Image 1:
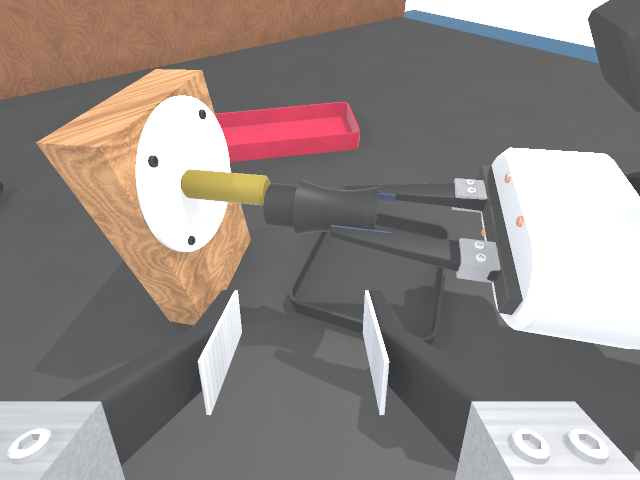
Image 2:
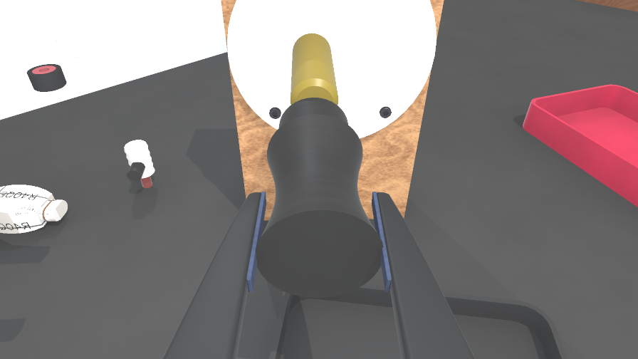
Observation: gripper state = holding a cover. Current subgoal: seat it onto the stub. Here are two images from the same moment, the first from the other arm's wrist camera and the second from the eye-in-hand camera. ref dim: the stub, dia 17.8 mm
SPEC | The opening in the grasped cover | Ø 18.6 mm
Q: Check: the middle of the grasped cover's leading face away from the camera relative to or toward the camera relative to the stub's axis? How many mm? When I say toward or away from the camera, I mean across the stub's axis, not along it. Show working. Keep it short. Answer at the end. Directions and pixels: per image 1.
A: Image 1: leading end at (271, 204), stub at (267, 190)
Image 2: leading end at (313, 128), stub at (314, 103)
Let g be the gap along the axis, d the offset away from image 1's camera, and s the offset downward in image 1
s ≈ 8.0 mm
In image 1 it looks 2.8 mm out along the axis: 0.94 g + 0.34 d - 0.01 s = 2.8
In image 2 it looks -0.8 mm across the axis (right is positive): 0.73 d - 0.68 s = -0.8
Solving: g = 0.8 mm, d = 6.4 mm
So: 6.4 mm away

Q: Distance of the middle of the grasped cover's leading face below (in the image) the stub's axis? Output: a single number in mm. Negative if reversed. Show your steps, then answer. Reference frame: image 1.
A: Leading end at (271, 204), stub at (267, 190)
Gap along the axis ≈ 0.7 mm
Pushed straight on, it lands at (269, 204)
Its miss has a component of 13.3 px down in the image
Scale that way ≈ 1.66 px/mm
Offset = 13.3 / 1.66 = 8.0 mm
So: 8.0
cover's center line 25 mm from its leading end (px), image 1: (310, 208)
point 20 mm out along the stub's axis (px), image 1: (299, 193)
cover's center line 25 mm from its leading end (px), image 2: (315, 167)
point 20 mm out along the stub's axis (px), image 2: (316, 131)
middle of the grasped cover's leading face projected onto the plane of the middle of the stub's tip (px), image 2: (313, 127)
